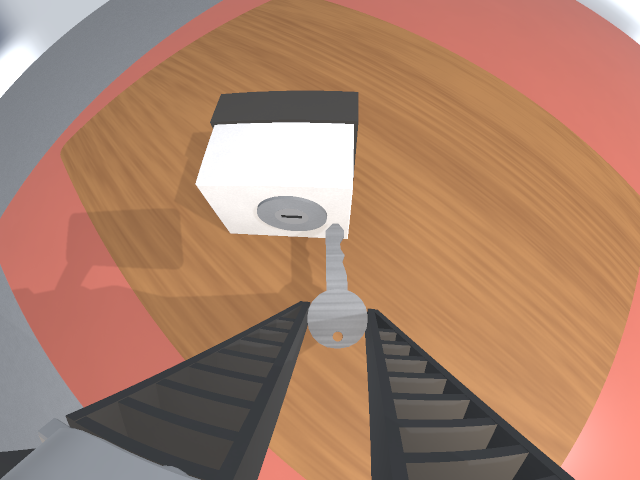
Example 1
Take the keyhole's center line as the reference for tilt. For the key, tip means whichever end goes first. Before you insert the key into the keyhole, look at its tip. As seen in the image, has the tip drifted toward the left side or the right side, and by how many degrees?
The left side, 5 degrees
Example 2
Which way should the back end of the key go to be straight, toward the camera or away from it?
Toward the camera, by 3°.
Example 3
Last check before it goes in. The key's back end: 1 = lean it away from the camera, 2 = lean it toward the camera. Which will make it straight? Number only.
2
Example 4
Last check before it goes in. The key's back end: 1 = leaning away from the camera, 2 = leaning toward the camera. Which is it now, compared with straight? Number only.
1
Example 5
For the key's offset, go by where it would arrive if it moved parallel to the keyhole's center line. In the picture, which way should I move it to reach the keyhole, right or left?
left
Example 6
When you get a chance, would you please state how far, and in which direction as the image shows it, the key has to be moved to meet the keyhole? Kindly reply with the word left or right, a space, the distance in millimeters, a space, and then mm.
left 19 mm
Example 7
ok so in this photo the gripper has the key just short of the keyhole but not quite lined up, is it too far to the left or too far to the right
too far to the right
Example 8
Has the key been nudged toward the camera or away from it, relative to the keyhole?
Away from it
